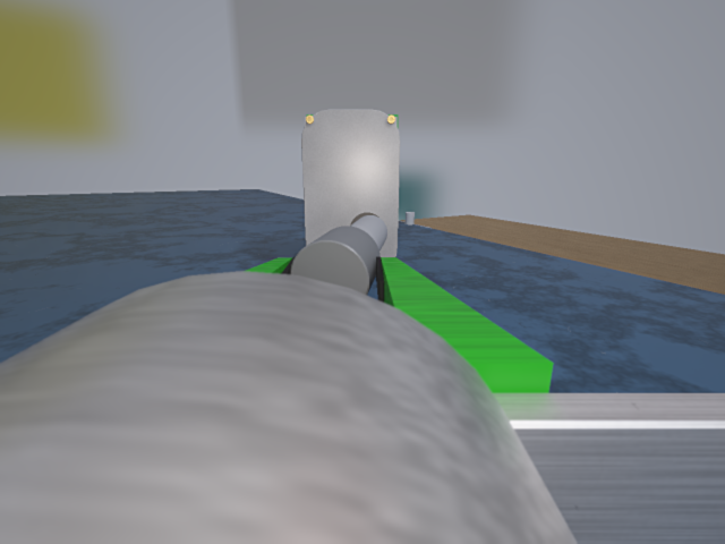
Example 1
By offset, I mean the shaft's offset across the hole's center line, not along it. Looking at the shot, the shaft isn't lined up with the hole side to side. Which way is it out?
Right
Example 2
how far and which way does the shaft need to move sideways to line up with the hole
2.1 mm left
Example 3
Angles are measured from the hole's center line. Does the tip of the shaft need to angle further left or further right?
Further left
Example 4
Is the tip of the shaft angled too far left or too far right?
Too far right
